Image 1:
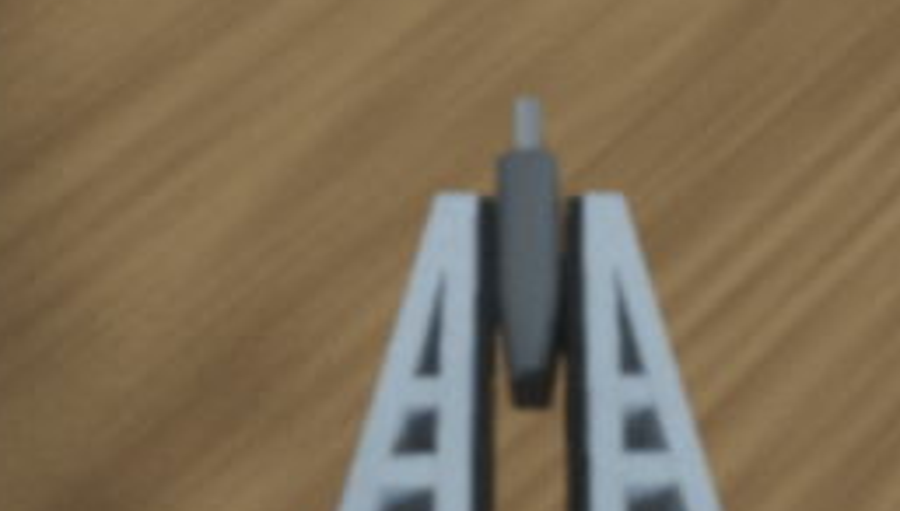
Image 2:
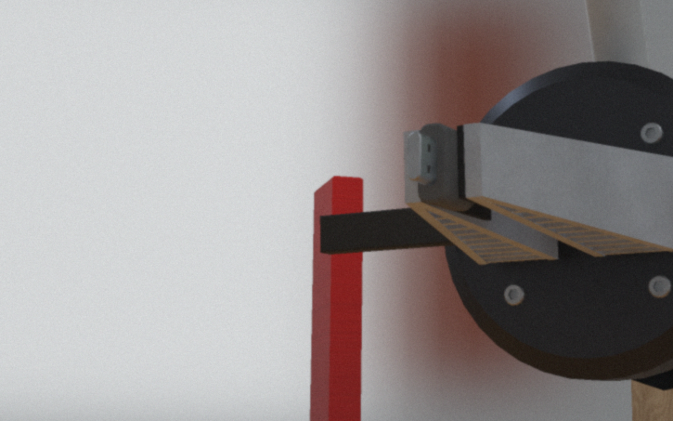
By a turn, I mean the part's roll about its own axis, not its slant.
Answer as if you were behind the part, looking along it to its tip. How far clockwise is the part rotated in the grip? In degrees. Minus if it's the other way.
-2.7
